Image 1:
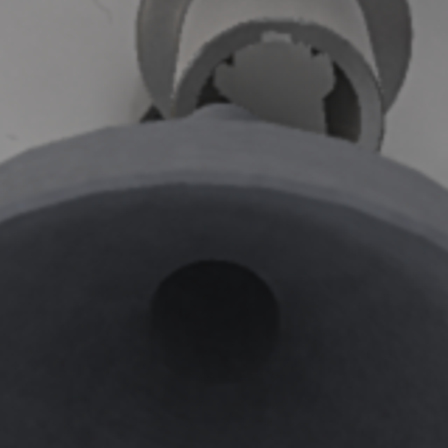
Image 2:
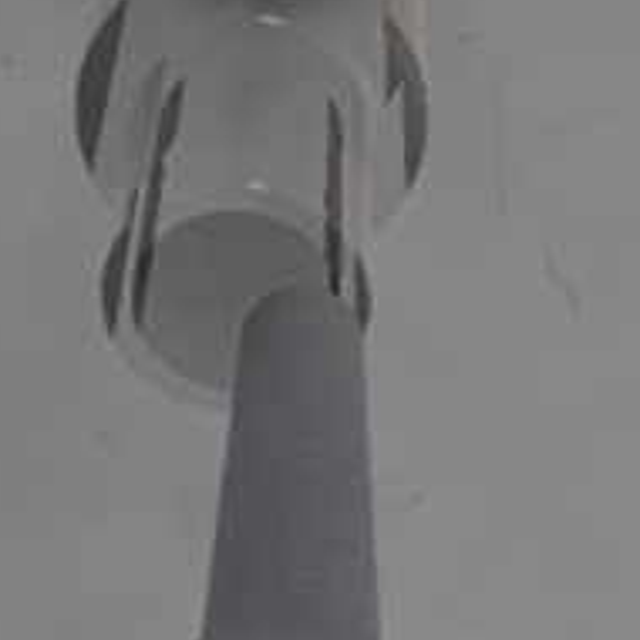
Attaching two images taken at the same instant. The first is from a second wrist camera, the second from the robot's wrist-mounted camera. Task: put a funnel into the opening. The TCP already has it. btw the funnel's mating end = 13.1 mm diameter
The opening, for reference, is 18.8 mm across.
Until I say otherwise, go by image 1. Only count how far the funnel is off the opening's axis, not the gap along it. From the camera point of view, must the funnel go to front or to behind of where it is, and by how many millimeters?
To front, 0.8 mm

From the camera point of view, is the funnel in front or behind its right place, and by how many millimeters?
Behind, 0.8 mm

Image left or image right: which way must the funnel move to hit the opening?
Image right
